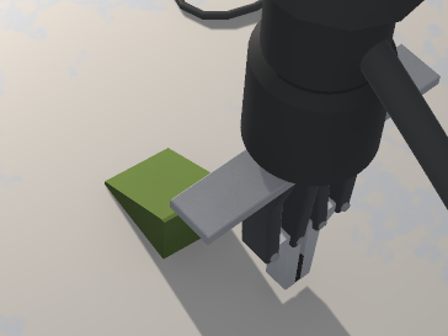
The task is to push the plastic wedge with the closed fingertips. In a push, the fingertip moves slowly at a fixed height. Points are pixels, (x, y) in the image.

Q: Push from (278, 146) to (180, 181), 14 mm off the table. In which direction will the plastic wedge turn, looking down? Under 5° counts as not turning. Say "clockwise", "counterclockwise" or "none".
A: counterclockwise
